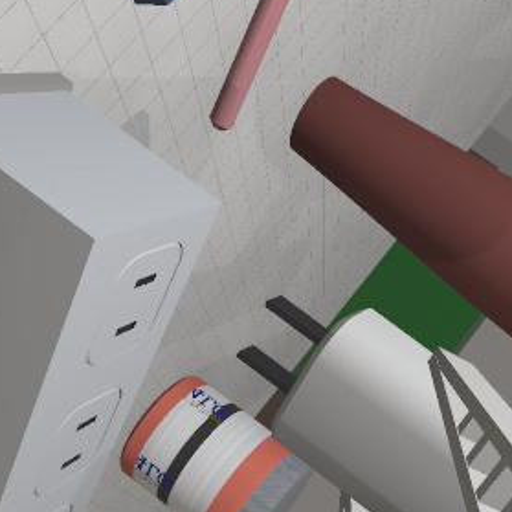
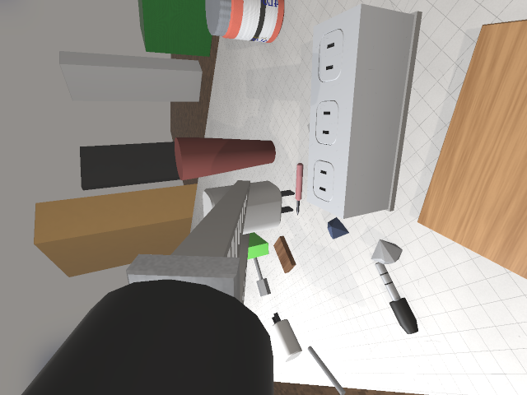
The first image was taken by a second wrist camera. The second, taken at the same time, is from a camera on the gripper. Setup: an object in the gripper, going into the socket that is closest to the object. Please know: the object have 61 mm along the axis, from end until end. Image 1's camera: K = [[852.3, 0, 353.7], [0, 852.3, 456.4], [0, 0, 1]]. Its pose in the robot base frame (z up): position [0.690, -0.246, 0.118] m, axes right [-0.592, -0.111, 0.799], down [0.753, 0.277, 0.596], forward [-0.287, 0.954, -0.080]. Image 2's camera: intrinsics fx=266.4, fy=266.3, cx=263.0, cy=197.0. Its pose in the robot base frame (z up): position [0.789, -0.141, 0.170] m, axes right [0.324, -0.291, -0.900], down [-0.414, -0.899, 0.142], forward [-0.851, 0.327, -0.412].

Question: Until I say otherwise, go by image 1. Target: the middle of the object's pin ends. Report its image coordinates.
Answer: x=257, y=325
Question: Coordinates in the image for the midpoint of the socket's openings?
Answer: x=135, y=305
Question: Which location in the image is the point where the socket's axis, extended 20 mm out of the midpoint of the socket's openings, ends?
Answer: x=210, y=360
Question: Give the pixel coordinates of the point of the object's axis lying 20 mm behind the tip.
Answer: x=335, y=383
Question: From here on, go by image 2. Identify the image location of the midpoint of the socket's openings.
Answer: x=323, y=180
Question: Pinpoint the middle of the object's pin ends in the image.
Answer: x=292, y=200
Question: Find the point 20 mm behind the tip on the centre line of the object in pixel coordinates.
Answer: x=267, y=204
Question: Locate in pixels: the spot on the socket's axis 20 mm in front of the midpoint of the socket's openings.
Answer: x=300, y=184
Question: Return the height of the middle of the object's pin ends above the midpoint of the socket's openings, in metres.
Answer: 0.0248
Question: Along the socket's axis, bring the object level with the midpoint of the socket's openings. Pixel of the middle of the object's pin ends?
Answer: x=320, y=195
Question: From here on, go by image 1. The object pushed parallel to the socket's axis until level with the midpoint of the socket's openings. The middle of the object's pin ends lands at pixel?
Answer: x=162, y=254
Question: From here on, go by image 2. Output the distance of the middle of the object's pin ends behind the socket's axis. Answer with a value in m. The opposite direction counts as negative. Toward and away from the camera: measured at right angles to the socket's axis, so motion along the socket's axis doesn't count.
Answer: 0.0065
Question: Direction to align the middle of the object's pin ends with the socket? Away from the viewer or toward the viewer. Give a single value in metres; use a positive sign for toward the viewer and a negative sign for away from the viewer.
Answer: 0.0065
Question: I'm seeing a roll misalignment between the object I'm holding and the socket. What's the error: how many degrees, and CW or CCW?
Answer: 5° CW
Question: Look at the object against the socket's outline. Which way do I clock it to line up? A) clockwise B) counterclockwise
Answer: B
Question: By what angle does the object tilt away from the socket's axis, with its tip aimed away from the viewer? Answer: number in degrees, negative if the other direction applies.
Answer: 0
